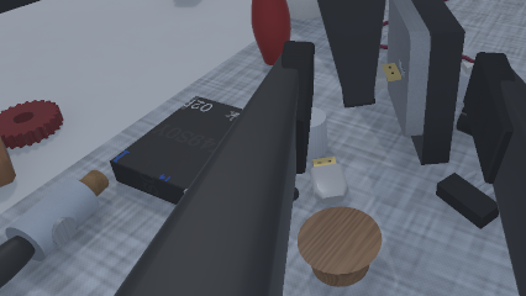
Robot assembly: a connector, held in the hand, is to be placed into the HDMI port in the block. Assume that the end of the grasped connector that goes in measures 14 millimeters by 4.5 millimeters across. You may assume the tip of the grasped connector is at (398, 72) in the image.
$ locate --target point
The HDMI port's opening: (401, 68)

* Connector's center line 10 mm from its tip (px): (381, 74)
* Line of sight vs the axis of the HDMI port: 79 degrees
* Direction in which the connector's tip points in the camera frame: [0.98, -0.18, 0.10]
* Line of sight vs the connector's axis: 78 degrees
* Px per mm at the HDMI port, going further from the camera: 0.3
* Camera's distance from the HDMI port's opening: 29.0 cm
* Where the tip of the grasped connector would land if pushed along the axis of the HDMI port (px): (401, 71)
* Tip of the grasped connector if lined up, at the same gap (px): (398, 69)
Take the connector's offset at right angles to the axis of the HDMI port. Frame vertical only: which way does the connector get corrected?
Toward the top
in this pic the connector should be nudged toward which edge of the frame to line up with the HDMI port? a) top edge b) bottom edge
a
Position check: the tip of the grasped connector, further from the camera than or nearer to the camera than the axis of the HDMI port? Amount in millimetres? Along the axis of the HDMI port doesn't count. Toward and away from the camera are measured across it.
Can't tell exactly from this view: probably between 7 mm nearer and 9 mm further. I'd look again from closer, or from another side.
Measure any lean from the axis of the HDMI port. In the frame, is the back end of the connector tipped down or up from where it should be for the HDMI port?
down
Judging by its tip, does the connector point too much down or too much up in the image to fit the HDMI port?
up
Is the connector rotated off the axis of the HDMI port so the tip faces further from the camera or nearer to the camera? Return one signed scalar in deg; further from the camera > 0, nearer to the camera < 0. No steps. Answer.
+1
